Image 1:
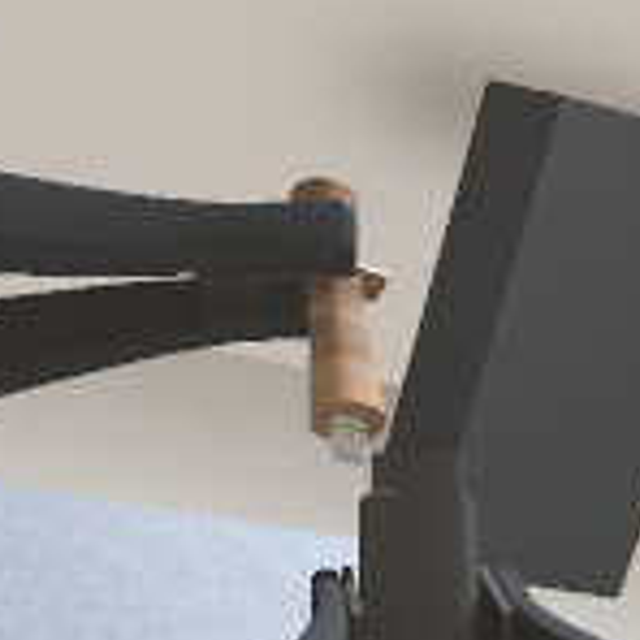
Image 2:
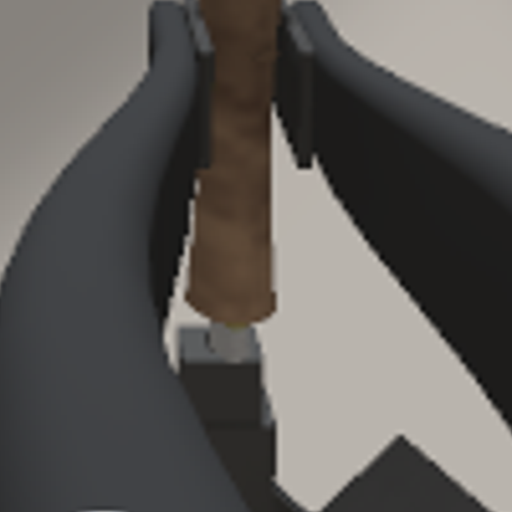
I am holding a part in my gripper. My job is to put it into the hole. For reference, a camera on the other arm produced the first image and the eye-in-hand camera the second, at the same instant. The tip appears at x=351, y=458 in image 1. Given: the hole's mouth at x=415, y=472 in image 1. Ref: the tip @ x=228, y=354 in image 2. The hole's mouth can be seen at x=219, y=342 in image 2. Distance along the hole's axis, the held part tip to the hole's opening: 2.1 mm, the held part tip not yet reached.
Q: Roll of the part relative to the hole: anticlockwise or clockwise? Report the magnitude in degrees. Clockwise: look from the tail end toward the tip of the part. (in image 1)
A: Hard to tell from this view: probably between 12.0° anticlockwise and 42.0° anticlockwise. A closer look or another angle would help.

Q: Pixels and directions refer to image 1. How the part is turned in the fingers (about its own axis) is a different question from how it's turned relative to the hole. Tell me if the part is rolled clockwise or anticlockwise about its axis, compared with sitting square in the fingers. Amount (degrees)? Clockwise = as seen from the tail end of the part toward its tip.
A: Can't tell exactly from this view: somewhere between 9.0° anticlockwise and 39.0° anticlockwise. I'd look again from closer, or from another side.

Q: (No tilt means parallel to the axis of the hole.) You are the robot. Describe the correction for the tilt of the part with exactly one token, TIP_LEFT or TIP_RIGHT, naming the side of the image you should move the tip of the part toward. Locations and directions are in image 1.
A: TIP_LEFT

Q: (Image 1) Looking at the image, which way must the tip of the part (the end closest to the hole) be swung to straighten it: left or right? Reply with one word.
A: left

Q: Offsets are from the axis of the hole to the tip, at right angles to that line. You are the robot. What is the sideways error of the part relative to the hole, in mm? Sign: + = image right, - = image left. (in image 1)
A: -8.9 mm
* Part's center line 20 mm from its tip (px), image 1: x=339, y=348
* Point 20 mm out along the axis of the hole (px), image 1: x=414, y=359
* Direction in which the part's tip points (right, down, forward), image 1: [0.07, 0.84, -0.54]
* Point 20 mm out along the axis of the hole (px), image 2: x=222, y=180
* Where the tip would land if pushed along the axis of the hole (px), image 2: x=228, y=371
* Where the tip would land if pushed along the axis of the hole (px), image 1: x=350, y=470

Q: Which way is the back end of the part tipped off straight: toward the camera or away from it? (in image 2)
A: The back end is tipped toward the camera.
